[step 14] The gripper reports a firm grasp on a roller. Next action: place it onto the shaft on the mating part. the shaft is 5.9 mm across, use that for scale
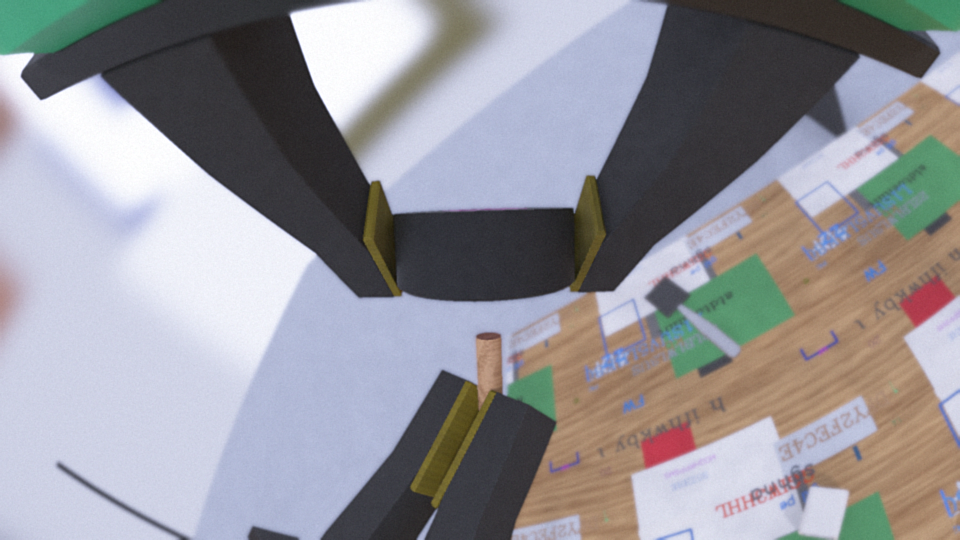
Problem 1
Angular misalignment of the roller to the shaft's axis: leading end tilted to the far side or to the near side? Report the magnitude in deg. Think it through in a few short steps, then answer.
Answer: If it were straight, the roller would be seen about 79° from end-on
It's seen about 79° from end-on
Its rear end leans 79 - 79 = 0°
So: 0°
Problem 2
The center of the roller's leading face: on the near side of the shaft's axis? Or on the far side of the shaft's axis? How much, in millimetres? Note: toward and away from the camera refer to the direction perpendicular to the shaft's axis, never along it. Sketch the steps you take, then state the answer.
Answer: Leading end at (486, 282), shaft at (488, 335)
Gap along the axis ≈ 11.0 mm
Pushed straight on, it lands at (487, 329)
Its miss has a component of 6.9 px to the far side
Scale that way ≈ 1.36 px/mm
Offset = 6.9 / 1.36 = 5.1 mm
So: 5.1 mm to the far side
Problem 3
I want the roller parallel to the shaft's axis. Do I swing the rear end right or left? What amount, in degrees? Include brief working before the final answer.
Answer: Leading end at (486, 282)
10 mm back along its center line: (484, 239)
If it were straight, that would be at (484, 239)
The difference has a component of 0.2 px right
At about 4.45 px/mm, that's 0.2 / 4.45 = 0.0 mm
Its rear end leans asin(0.0 / 10) = 0° that way
So: 0°
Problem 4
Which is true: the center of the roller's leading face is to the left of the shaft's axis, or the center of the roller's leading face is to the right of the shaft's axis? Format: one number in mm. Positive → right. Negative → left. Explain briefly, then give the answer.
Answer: Leading end at (486, 282), shaft at (488, 335)
Gap along the axis ≈ 11.0 mm
Pushed straight on, it lands at (487, 329)
Its miss has a component of 0.4 px left
Scale that way ≈ 4.38 px/mm
Offset = 0.4 / 4.38 = 0.1 mm
So: -0.1
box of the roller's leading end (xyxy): [398, 269, 574, 303]
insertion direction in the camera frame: [0.04, 0.98, 0.18]
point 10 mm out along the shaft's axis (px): (486, 292)
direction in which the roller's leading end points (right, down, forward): [0.03, 0.99, 0.16]
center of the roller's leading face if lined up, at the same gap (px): (486, 287)
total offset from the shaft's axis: 5.1 mm
